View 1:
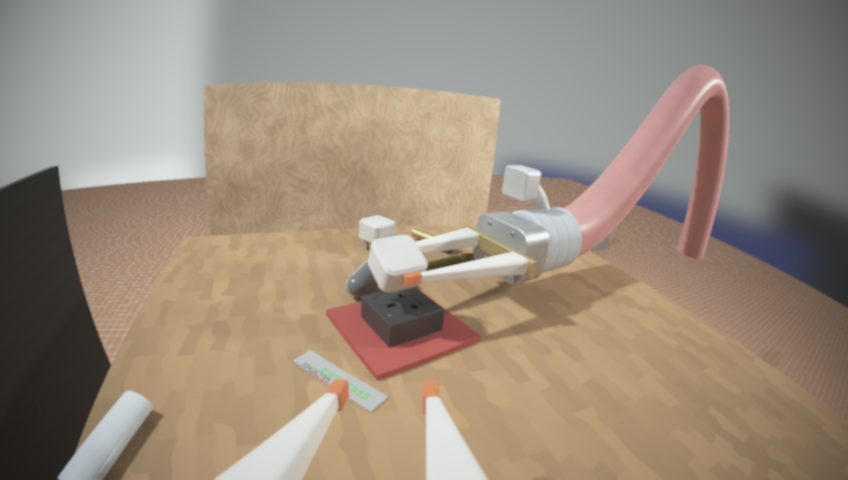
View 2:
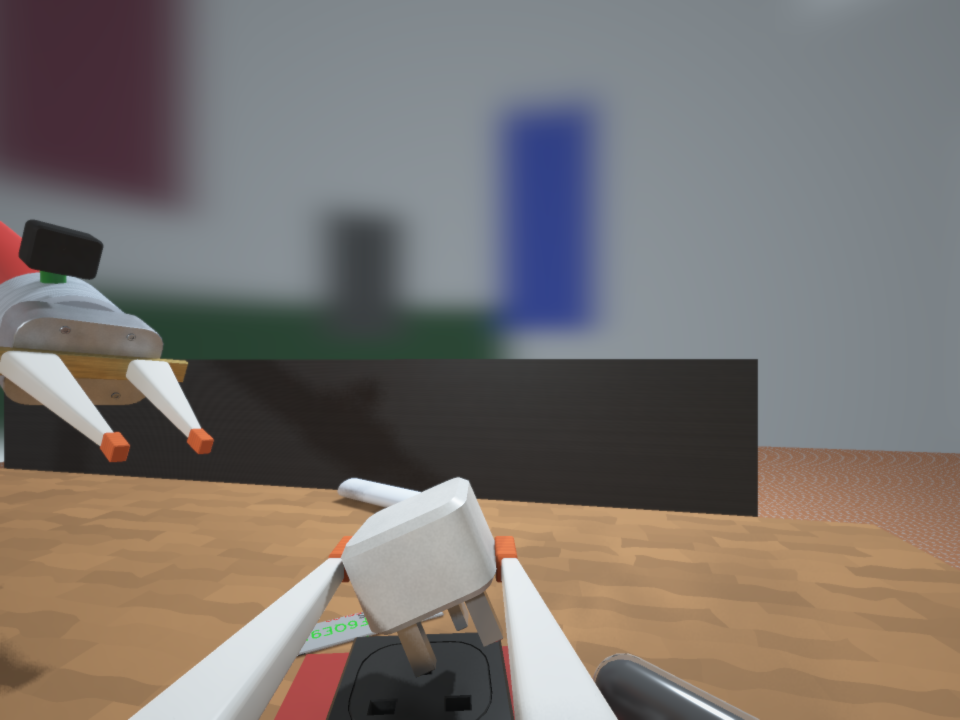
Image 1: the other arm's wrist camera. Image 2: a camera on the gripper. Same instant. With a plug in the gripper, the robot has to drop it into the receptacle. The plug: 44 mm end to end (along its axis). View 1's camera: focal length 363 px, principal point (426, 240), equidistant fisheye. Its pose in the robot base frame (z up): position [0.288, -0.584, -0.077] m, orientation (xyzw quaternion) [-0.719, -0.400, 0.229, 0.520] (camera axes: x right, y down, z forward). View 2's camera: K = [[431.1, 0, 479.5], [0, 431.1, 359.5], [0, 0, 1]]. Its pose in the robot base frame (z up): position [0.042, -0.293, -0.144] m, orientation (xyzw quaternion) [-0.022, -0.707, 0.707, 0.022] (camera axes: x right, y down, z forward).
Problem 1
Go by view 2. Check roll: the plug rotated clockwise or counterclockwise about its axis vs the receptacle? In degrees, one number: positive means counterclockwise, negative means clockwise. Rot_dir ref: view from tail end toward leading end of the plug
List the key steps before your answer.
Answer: Across its leading end, its midline runs from (421, 654) to (502, 618)
Matched to the receptacle, that would run from (421, 656) to (502, 616)
So it's rolled about 4° clockwise
So: -4
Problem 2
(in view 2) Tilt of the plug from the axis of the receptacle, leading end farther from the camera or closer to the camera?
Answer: closer
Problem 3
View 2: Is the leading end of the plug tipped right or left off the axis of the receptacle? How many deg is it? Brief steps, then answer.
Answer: Leading end at (462, 636)
30 mm back along its center line: (425, 549)
If it were straight, that would be at (462, 543)
The difference has a component of 37.0 px left
At about 3.1 px/mm, that's 37.0 / 3.1 = 11.9 mm
Its tail end leans asin(11.9 / 30) = 23° that way, so its leading end points right
So: right, 23°
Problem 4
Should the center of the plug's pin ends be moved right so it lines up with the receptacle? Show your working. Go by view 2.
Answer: Leading end at (462, 636), receptacle at (422, 680)
Gap along the axis ≈ 12.6 mm
Pushed straight in, it lands at (462, 675)
Its miss has a component of 39.6 px right
Scale that way ≈ 3.15 px/mm
Offset = 39.6 / 3.15 = 12.6 mm
So: no
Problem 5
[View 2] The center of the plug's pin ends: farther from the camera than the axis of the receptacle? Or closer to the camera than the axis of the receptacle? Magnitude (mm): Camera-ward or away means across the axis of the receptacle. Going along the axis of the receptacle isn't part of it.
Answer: farther, 1.3 mm
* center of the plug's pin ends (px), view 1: (390, 285)
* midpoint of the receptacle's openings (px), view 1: (398, 303)
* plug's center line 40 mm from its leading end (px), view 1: (399, 255)
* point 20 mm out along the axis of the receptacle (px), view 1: (399, 283)
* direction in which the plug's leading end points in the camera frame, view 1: [-0.25, 0.71, 0.66]
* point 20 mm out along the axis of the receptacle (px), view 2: (422, 617)
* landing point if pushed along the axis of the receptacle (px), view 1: (389, 297)
